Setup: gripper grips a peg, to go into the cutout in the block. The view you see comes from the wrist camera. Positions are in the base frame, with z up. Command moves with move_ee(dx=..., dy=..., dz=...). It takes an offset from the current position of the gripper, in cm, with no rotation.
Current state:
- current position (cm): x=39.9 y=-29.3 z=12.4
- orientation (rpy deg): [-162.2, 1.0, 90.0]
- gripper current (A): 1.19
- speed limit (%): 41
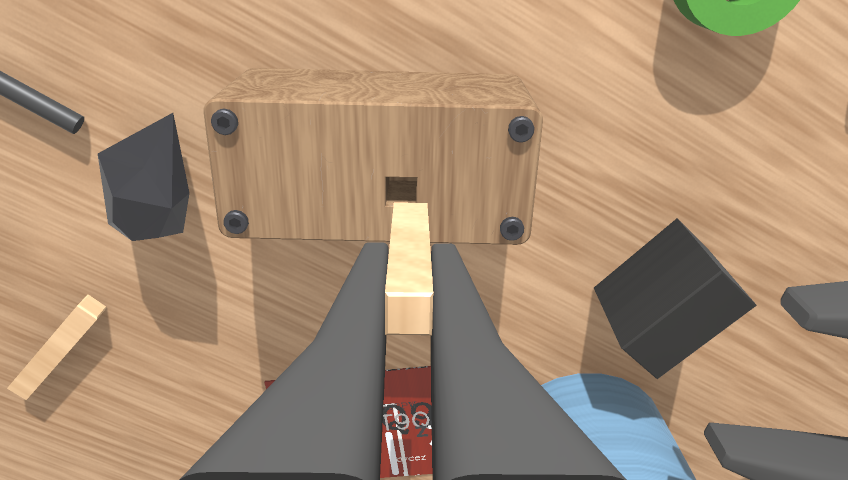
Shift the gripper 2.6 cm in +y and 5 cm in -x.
move_ee(dx=-5.0, dy=2.6, dz=0.0)
